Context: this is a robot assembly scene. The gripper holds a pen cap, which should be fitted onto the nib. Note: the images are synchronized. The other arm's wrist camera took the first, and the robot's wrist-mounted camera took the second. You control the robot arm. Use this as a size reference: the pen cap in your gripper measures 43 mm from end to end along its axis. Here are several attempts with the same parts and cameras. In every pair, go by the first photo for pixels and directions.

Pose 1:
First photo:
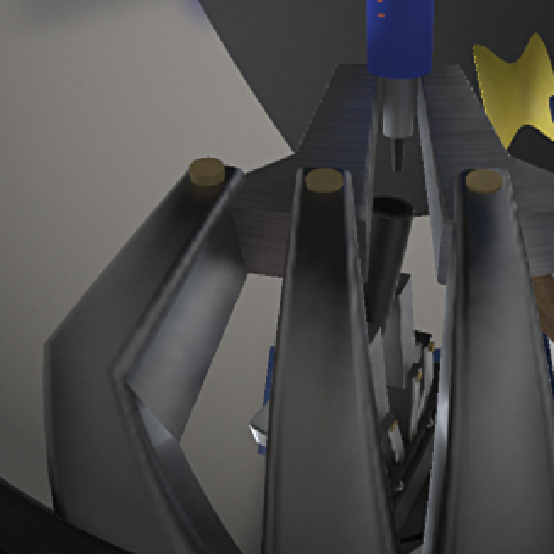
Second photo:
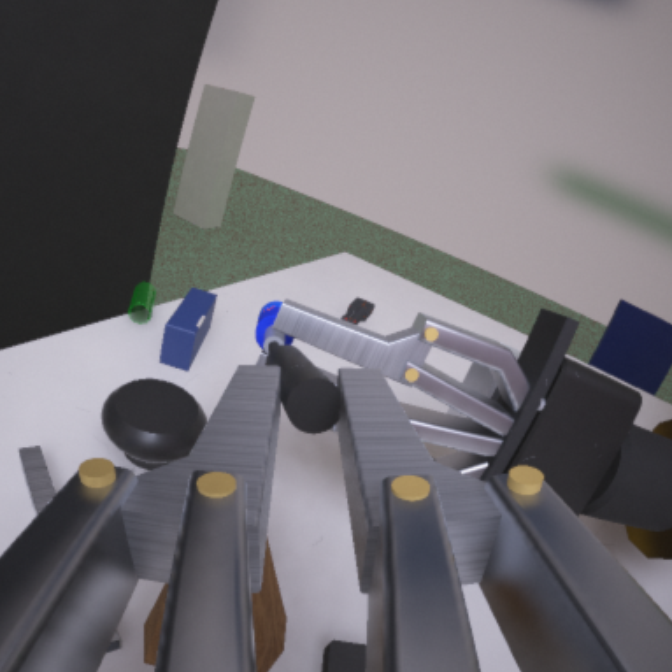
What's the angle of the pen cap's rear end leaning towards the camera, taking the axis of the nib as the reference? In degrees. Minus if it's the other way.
5

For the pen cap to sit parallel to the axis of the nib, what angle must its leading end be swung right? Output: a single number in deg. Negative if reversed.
-9
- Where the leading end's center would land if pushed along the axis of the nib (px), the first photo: (391, 176)

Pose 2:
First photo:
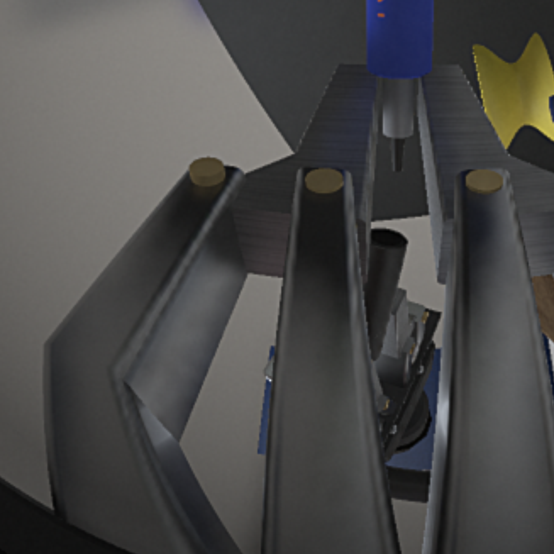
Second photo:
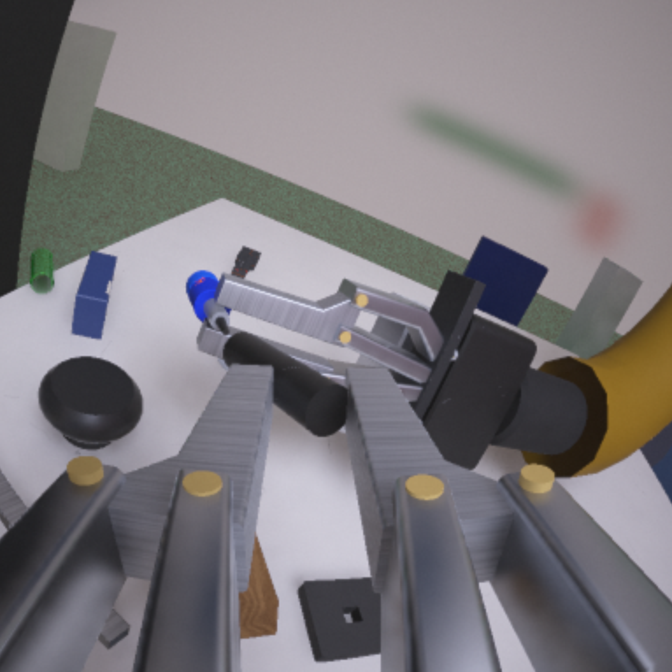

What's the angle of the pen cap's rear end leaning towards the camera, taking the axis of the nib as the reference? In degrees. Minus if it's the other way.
8

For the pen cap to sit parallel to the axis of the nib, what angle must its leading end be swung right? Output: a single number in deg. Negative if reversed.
-9
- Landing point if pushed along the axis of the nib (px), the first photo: (386, 167)

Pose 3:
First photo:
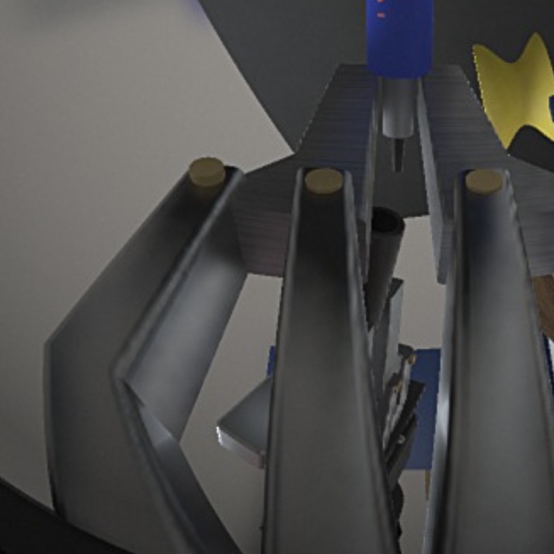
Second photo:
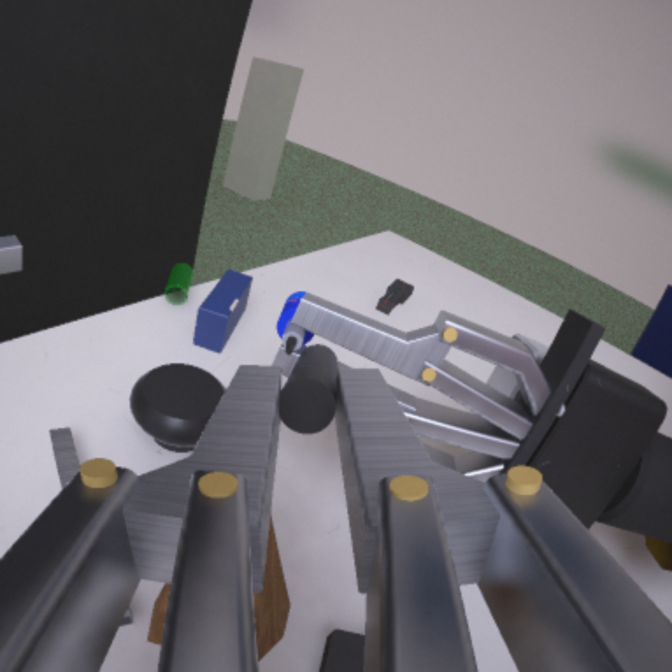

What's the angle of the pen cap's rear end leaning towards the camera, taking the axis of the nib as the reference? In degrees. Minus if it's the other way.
-5

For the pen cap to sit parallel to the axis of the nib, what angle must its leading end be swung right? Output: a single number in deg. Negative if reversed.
-9
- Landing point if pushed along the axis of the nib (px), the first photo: (380, 187)

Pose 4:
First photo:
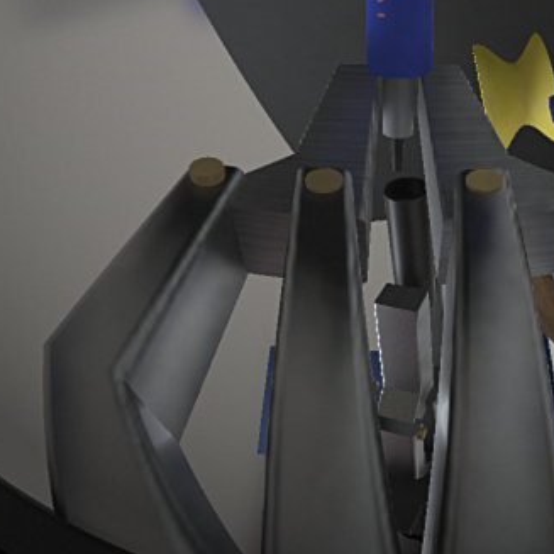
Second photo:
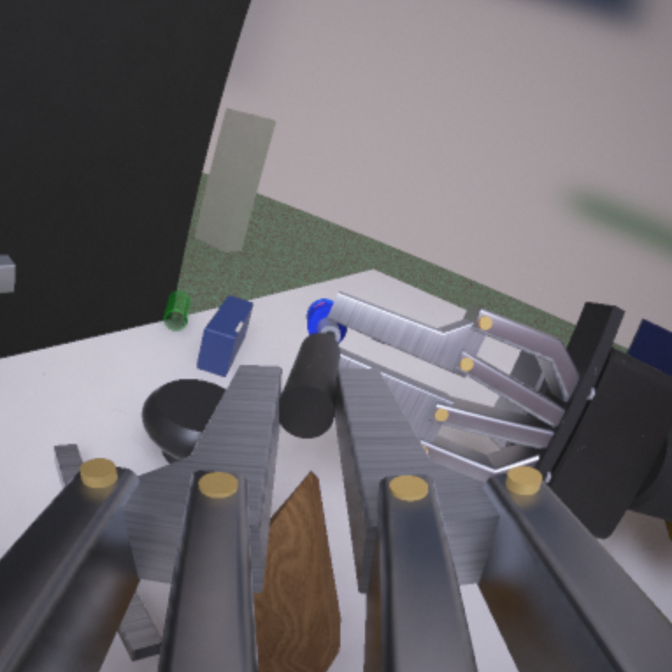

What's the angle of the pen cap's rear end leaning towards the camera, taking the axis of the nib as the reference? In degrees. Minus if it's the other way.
-4

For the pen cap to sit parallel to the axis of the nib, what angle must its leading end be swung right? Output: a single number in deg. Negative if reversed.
5
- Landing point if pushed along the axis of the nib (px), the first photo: (407, 164)

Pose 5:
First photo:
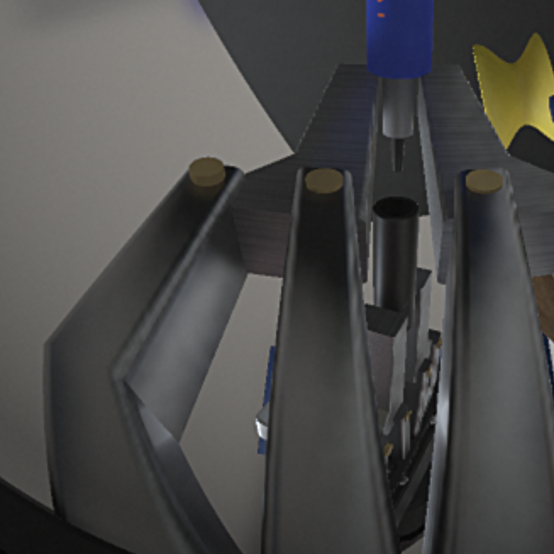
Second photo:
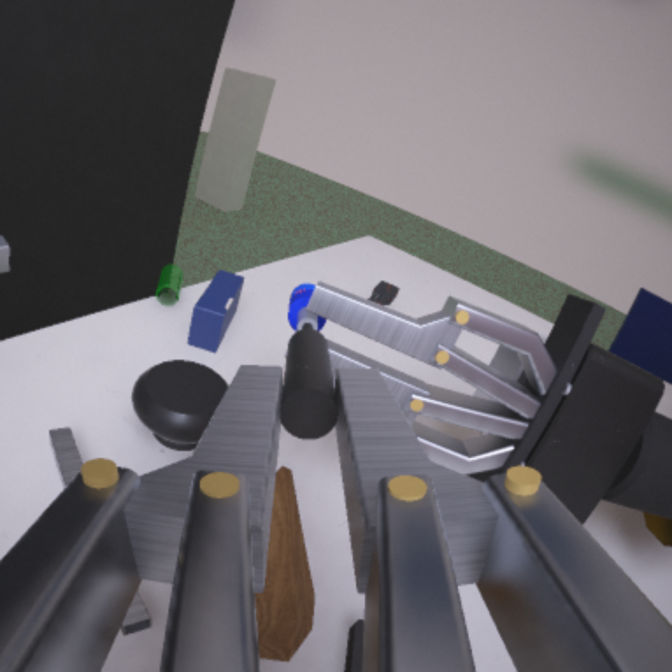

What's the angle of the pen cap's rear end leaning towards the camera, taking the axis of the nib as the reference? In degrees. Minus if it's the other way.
0

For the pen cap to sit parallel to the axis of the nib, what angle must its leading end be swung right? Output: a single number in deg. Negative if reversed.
0
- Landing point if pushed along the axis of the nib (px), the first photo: (397, 169)

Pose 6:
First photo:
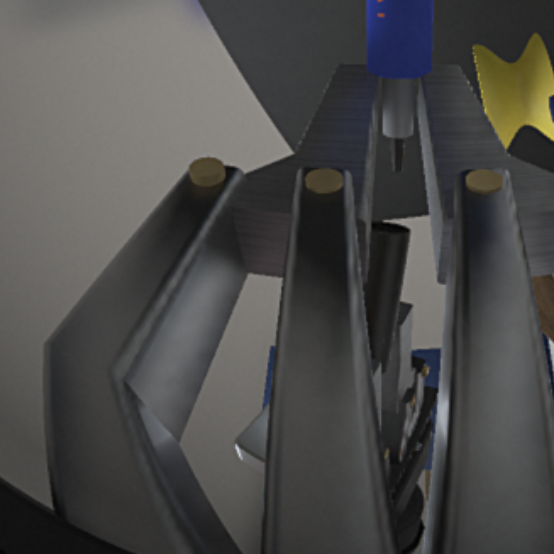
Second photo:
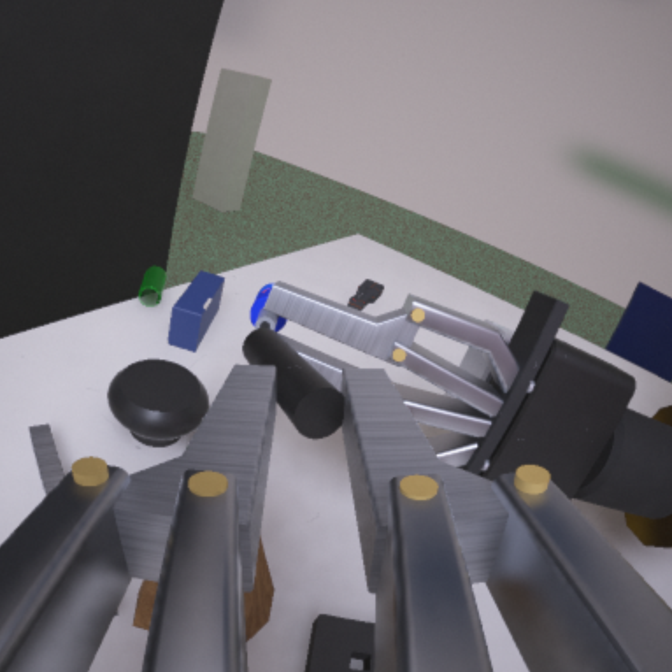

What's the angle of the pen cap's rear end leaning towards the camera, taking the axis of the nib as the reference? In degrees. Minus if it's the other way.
20

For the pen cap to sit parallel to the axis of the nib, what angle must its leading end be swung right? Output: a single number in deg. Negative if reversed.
-7
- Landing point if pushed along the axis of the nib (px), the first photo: (388, 171)
